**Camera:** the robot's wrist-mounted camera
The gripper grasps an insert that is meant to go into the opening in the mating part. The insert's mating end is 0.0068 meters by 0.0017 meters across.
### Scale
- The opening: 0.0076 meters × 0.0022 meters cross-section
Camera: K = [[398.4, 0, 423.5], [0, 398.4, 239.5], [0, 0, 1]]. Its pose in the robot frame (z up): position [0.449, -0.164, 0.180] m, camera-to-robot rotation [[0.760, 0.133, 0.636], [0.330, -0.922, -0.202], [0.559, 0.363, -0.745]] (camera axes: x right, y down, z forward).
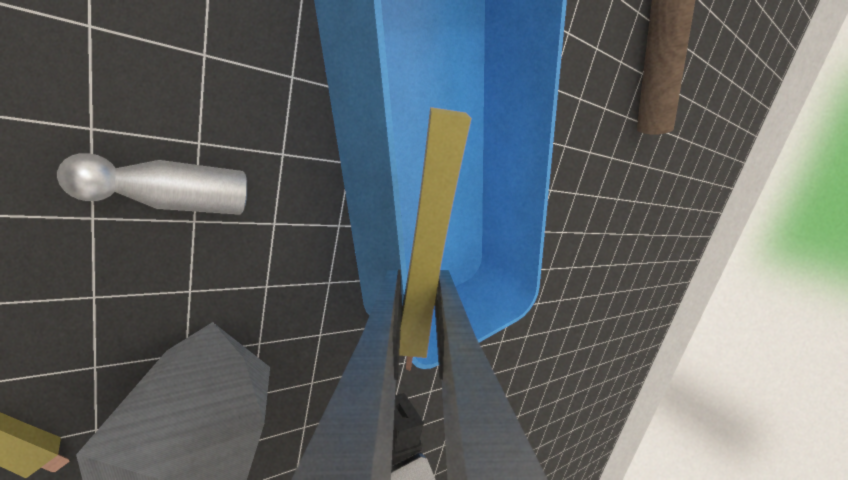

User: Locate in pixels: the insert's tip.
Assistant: (408, 364)
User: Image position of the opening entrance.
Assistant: (401, 411)
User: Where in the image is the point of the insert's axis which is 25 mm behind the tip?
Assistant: (418, 301)
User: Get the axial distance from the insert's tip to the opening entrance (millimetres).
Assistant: 25.0
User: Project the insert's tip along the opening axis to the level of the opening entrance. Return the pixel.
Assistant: (395, 422)
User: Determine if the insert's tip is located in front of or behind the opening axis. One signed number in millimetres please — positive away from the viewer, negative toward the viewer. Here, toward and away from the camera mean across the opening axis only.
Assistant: -6.1
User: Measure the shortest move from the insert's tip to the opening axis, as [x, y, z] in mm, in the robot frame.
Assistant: [4.9, 1.0, -3.8]
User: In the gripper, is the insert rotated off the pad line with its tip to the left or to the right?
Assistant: left
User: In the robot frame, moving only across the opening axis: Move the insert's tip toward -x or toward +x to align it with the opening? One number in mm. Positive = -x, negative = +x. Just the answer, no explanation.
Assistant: -4.9
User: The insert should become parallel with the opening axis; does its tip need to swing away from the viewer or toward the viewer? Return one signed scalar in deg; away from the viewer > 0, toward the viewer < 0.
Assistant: -4
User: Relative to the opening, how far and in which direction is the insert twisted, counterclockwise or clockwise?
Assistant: It's twisted 29° clockwise.
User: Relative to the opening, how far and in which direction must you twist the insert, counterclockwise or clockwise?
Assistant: Twist it 29° counterclockwise.
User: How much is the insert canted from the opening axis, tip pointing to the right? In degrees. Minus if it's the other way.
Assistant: 3
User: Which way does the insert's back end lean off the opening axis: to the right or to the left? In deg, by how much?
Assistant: 3° left
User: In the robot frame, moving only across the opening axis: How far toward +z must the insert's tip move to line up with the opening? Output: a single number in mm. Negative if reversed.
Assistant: -3.8
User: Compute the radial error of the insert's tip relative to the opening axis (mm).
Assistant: 6.2
